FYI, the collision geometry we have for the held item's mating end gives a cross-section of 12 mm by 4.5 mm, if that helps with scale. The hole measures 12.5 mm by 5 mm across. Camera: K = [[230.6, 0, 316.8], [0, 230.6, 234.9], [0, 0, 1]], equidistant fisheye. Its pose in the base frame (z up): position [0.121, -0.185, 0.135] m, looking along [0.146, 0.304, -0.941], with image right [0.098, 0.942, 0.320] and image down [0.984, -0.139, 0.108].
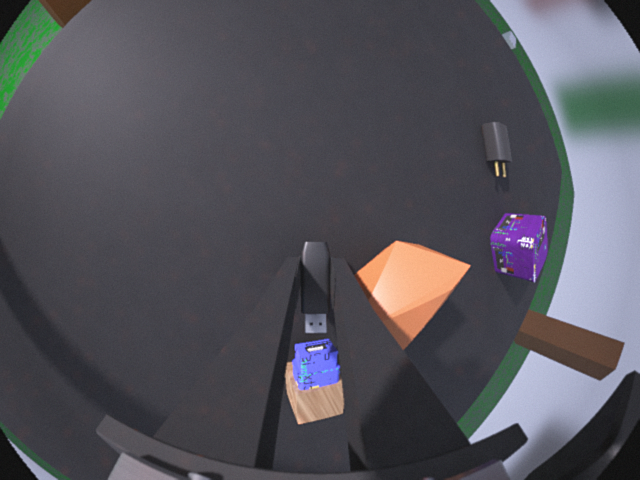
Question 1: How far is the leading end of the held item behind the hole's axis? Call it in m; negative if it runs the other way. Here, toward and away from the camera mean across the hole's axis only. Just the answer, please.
-0.0007

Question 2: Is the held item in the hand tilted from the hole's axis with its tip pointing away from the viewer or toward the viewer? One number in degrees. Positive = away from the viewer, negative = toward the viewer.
-11

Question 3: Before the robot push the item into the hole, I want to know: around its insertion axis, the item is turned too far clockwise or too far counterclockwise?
Too far clockwise

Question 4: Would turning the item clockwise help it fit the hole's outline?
No.

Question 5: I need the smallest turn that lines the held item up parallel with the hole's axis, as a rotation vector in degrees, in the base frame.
[1, 10, 2]

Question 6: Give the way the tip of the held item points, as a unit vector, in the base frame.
[0.97, -0.15, 0.18]

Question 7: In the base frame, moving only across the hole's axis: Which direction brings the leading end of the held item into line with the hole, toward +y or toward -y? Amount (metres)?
0.0002 m +y
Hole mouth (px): [315, 348]
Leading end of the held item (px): [315, 331]
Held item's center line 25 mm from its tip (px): [315, 290]
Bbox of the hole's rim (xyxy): [304, 344, 326, 351]
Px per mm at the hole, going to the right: 1.7
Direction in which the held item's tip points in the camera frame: [0.01, 1.00, -0.07]
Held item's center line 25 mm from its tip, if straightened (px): [316, 292]
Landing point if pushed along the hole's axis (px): [315, 348]
